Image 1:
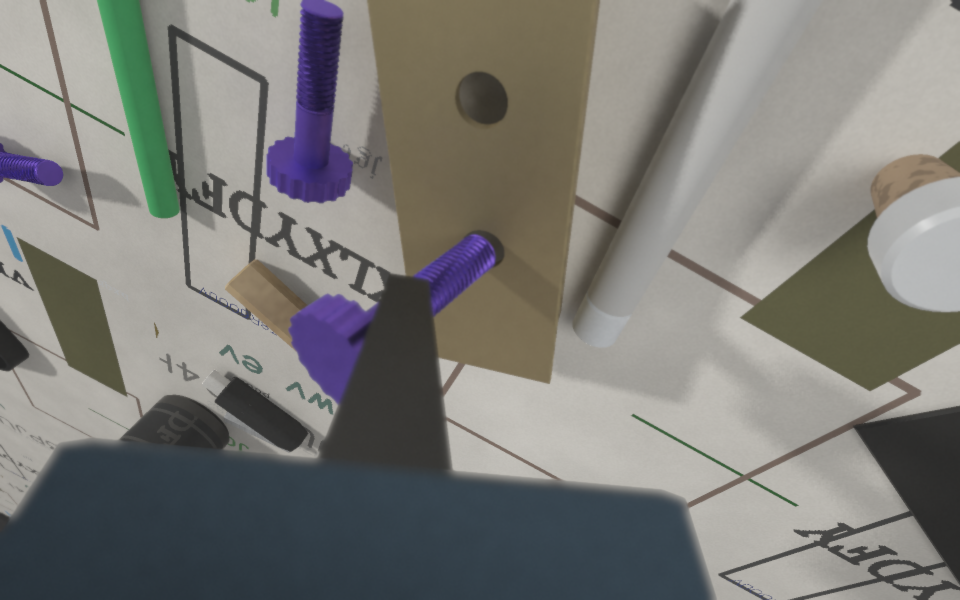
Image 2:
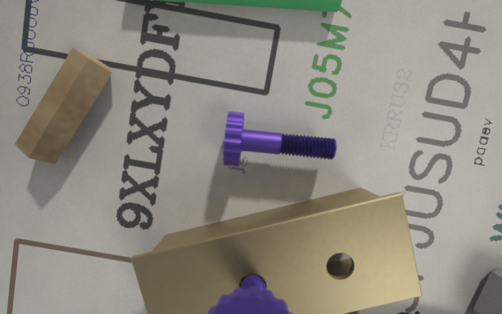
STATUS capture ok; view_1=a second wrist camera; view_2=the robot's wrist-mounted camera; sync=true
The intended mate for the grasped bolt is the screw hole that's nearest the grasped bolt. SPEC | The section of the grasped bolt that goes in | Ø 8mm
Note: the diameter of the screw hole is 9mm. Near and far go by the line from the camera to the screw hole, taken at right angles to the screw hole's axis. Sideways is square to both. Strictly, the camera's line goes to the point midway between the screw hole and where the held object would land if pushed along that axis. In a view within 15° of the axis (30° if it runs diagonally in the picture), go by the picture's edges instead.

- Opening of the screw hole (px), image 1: (482, 249)
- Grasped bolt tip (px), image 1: (479, 251)
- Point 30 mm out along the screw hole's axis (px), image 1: (423, 353)
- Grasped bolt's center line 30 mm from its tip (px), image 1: (373, 335)
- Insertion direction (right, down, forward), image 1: [0.32, -0.62, 0.72]
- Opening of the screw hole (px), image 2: (252, 286)
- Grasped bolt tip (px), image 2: (253, 288)
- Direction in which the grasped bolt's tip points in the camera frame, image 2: [0.03, 0.19, 0.98]
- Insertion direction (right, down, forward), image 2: [0.00, -0.09, 1.00]
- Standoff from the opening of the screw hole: 1 mm
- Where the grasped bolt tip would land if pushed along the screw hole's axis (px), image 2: (253, 285)
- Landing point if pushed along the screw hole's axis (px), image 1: (481, 248)
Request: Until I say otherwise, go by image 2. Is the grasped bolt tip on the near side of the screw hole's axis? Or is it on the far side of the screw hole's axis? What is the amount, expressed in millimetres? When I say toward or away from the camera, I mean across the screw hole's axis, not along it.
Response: 0 mm
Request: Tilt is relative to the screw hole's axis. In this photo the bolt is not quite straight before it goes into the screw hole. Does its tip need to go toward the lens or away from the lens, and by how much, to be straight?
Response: Toward the lens, 16.2°
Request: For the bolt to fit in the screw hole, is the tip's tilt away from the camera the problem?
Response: Yes
